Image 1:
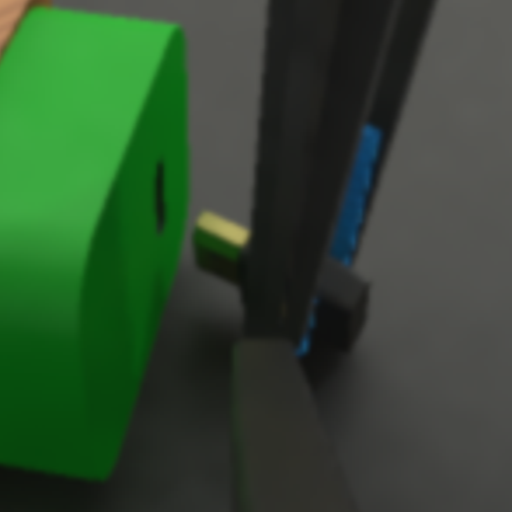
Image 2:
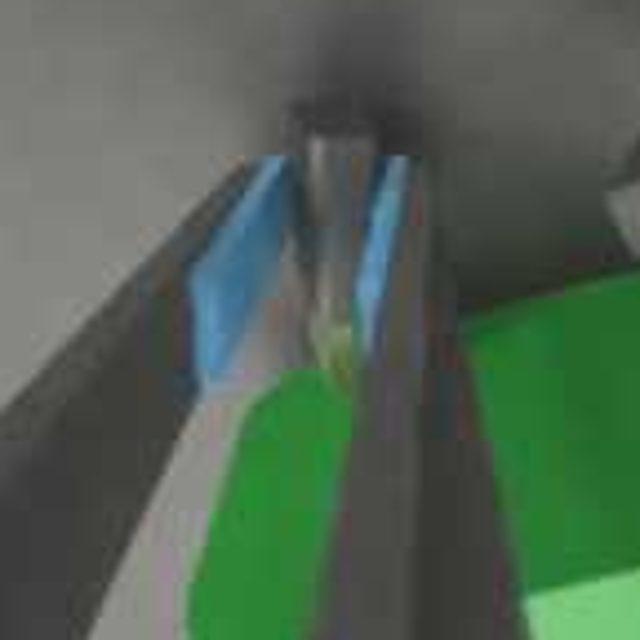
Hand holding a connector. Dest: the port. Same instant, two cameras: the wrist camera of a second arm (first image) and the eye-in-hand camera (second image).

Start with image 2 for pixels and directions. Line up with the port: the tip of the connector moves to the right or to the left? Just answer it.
Right

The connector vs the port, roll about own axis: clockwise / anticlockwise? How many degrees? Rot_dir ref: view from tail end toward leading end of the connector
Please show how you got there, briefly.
Across its leading end, its midline runs from (320, 365) to (359, 360)
Matched to the port, that would run from (319, 362) to (359, 362)
So it's rolled about 16° anticlockwise
Final answer: 16° anticlockwise

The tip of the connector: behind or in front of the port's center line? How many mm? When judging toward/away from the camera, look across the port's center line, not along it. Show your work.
Image 2: leading end at (339, 362), port at (389, 458)
Image 1: leading end at (199, 242), port at (159, 199)
Let g be the gap along the axis, d the offset away from image 2's camera, and s the offset to the right in image 2
s ≈ -1.0 mm
In image 2 it looks 12.1 mm out along the axis: 0.83 g + 0.56 d = 12.1
In image 1 it looks 7.3 mm out along the axis: 0.98 g + 0.17 d - 0.09 s = 7.3
Solving: g = 4.9 mm, d = 14.4 mm
Final answer: 14.4 mm behind

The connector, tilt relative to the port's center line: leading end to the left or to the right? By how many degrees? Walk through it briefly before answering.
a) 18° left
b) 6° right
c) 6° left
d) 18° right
Leading end at (339, 362)
20 mm back along its center line: (333, 195)
If it were straight, that would be at (274, 209)
The difference has a component of 59.4 px to the right
At about 9.46 px/mm, that's 59.4 / 9.46 = 6.3 mm
Its tail end leans asin(6.3 / 20) = 18° that way, so its leading end points to the left
Final answer: a

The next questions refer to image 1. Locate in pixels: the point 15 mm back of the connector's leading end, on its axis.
(282, 281)

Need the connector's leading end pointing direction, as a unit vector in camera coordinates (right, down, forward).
[-0.88, -0.40, 0.26]

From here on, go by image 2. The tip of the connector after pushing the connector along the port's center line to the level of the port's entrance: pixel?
(354, 396)

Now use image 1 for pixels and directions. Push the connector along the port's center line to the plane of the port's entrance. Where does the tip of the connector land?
(170, 238)

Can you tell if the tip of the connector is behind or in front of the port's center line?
Behind

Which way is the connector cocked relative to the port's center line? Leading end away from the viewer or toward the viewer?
Away
